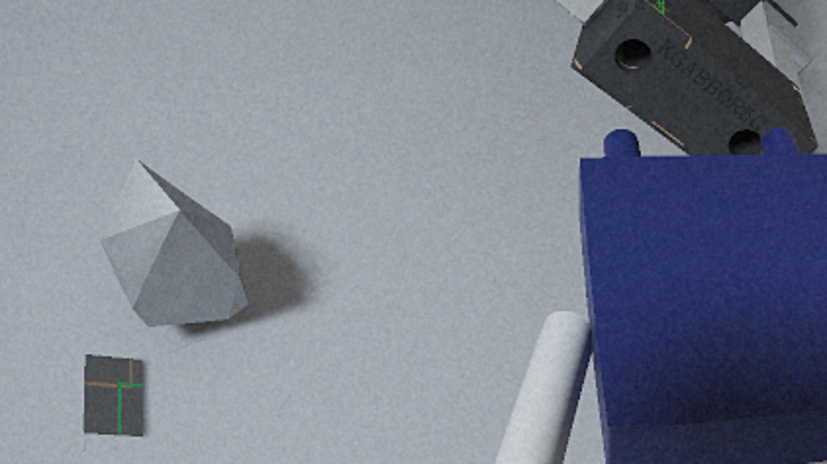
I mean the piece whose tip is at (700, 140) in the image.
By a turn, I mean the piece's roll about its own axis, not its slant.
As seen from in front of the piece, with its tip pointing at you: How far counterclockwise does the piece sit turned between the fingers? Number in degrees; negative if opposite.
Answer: 10
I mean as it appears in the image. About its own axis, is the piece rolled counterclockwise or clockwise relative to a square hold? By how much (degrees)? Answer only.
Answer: Clockwise, 10°
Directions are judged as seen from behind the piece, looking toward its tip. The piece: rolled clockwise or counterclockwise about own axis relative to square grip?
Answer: Clockwise
